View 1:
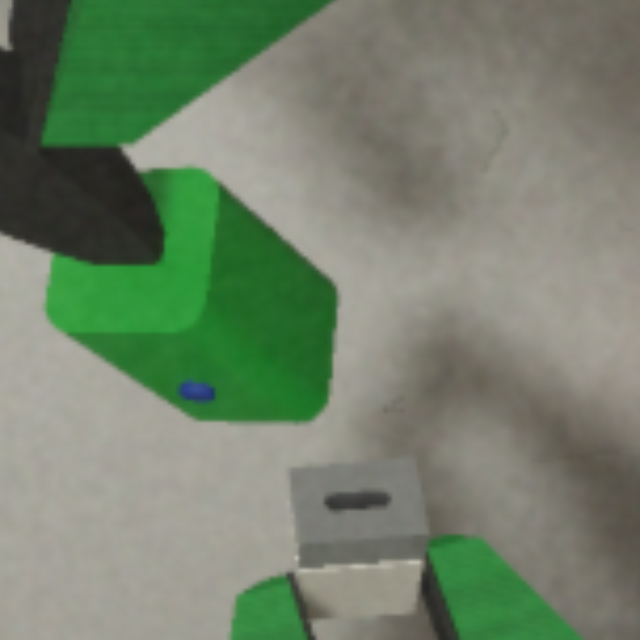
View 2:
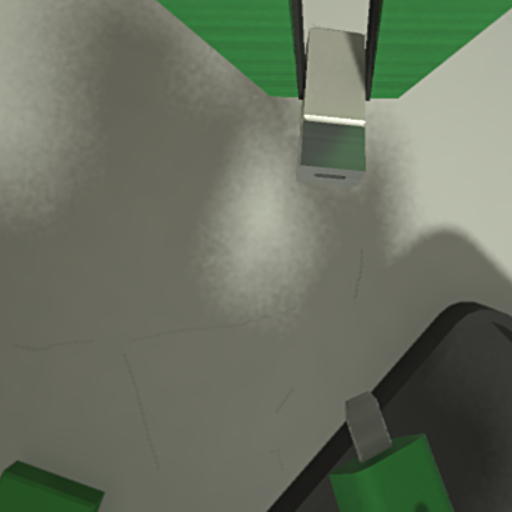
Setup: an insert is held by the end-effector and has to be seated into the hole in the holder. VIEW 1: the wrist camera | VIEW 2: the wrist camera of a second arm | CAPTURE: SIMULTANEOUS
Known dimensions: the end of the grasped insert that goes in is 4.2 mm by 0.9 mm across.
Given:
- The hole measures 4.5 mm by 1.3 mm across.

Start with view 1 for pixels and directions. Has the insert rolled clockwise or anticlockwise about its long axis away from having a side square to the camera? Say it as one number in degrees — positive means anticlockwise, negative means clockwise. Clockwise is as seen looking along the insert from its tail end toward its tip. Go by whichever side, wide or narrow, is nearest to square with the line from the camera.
34
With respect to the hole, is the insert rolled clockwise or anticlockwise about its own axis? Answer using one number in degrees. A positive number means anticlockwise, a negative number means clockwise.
-15
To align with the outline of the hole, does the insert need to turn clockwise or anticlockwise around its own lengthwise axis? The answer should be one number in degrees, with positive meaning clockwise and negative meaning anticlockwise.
-15
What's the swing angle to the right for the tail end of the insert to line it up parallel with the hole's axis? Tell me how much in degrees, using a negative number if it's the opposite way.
23
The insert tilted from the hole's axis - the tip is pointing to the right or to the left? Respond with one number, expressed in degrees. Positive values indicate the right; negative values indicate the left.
23
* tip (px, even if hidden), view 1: [297, 377]
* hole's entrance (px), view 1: [357, 500]
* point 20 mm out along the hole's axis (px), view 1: [365, 407]
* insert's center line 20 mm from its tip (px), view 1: [142, 259]
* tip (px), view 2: [357, 396]
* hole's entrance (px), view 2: [329, 176]
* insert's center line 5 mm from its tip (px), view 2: [374, 446]
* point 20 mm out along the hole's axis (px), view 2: [324, 337]
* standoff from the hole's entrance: 25.7 mm
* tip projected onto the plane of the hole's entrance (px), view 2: [358, 179]
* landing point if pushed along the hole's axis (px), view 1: [298, 501]
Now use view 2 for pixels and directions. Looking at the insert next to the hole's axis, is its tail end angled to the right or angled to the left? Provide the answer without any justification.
right
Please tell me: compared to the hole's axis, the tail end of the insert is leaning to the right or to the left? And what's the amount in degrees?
right, 22 degrees
